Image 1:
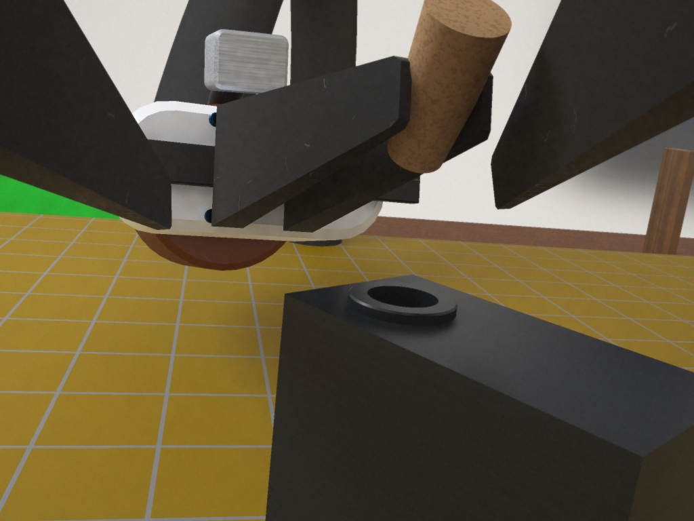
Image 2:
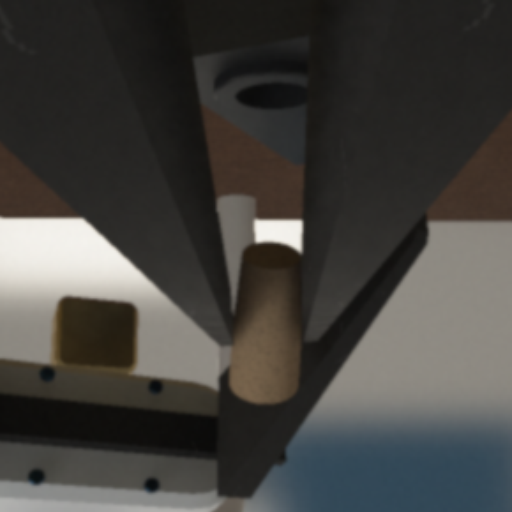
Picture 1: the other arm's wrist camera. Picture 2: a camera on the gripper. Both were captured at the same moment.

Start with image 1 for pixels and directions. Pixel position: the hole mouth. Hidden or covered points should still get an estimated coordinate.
(402, 296)

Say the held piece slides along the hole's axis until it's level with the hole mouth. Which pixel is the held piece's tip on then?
(397, 296)

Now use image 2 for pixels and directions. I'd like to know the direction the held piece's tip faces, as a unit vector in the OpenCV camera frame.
[0.07, -0.79, -0.61]

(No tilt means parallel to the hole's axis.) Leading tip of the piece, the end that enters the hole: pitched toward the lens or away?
Toward the lens

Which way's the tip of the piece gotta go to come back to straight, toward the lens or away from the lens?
Away

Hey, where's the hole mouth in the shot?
(274, 96)

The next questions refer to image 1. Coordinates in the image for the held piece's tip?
(415, 153)

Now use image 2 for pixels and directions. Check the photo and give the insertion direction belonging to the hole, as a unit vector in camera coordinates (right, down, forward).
[-0.03, -1.00, -0.05]

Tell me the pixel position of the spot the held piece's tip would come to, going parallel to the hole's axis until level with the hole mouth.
(267, 97)

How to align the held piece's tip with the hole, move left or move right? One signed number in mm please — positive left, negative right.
-1.4

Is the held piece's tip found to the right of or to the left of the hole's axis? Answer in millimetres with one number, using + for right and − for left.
-1.4

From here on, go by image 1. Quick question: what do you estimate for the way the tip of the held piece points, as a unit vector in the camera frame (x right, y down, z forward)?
[-0.21, 0.64, 0.73]

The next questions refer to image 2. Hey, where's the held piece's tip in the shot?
(271, 254)

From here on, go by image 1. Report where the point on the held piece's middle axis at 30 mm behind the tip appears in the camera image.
(466, 15)

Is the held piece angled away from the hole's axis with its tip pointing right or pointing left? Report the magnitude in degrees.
Left, 11°

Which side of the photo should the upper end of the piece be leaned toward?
The left.

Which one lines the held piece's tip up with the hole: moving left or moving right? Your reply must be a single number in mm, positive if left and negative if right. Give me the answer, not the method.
-1.1

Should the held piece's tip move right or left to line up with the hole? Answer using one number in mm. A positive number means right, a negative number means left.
1.1
